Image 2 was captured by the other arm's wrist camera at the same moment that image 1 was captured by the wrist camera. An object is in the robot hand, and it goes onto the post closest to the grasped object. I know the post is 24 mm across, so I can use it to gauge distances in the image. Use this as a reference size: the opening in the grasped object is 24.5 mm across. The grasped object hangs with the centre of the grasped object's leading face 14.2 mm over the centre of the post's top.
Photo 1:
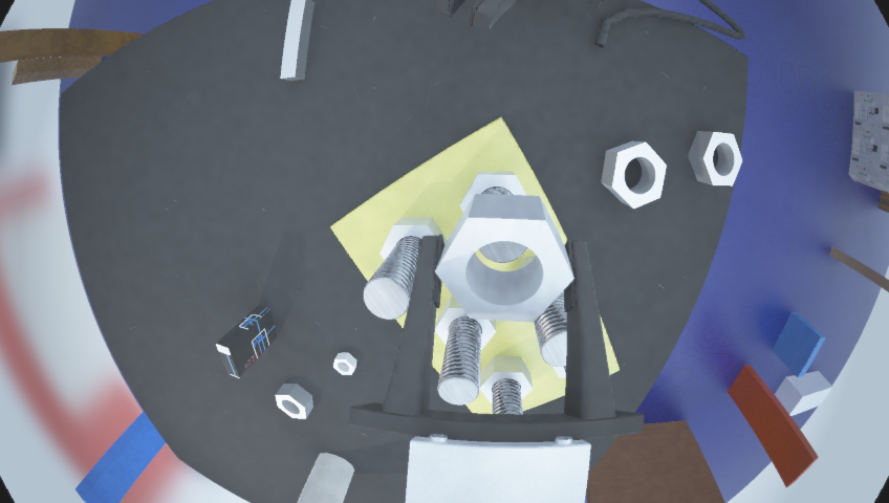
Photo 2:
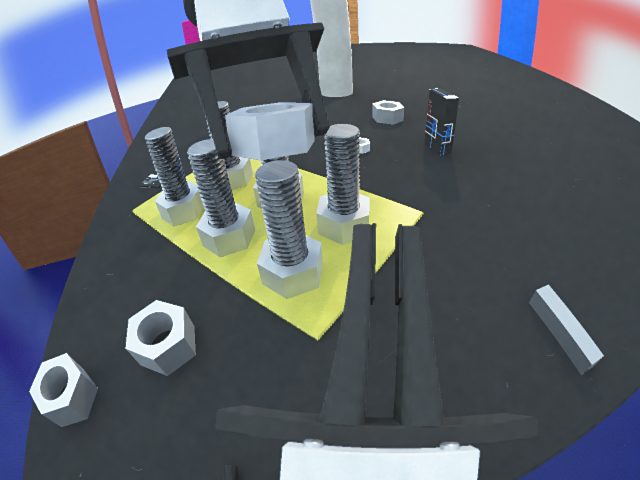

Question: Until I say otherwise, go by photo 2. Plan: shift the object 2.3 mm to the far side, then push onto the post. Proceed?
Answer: Not yet. Swing the object's rear end 2 deg left and 11 deg to the near side, pivoting on its leading end. Then make that move, and guide it straight on.
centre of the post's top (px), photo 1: [502, 237]
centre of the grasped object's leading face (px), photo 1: [505, 243]
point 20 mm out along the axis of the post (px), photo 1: [506, 255]
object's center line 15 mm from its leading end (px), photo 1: [504, 266]
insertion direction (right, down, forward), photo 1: [0.12, -0.35, 0.93]
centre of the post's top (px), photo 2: [276, 169]
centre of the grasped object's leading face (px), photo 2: [273, 147]
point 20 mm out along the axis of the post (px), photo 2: [271, 135]
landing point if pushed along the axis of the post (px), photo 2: [277, 171]
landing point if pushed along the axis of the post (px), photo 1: [503, 232]
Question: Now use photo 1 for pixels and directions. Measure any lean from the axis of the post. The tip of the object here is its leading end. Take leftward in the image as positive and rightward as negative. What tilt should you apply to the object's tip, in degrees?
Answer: 7°
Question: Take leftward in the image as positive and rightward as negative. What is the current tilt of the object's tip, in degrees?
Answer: -7°
